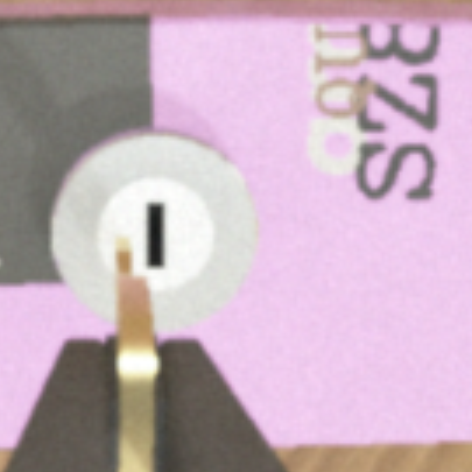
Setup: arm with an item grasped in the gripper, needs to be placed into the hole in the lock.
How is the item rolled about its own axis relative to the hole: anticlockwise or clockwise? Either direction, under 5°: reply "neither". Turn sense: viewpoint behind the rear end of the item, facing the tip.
neither
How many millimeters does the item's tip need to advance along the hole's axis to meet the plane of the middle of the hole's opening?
Hard to tell from nearly end-on: about 0 to 11 mm. A look from the side would settle it.
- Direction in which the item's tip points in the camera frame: [0.00, -0.41, 0.91]
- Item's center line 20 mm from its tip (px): (126, 311)
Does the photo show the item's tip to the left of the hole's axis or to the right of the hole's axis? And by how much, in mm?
4.2 mm left
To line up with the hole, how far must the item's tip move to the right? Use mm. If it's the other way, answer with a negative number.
+4.2
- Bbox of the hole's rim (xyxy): [145, 200, 166, 269]
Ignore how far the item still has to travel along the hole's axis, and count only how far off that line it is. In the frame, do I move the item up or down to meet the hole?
up
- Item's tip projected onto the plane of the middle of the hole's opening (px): (121, 247)
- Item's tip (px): (121, 250)
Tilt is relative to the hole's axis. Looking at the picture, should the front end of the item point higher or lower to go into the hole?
lower
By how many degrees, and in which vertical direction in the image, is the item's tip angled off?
4° up
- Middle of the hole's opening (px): (155, 235)
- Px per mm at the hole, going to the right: 8.1
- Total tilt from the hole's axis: 4°
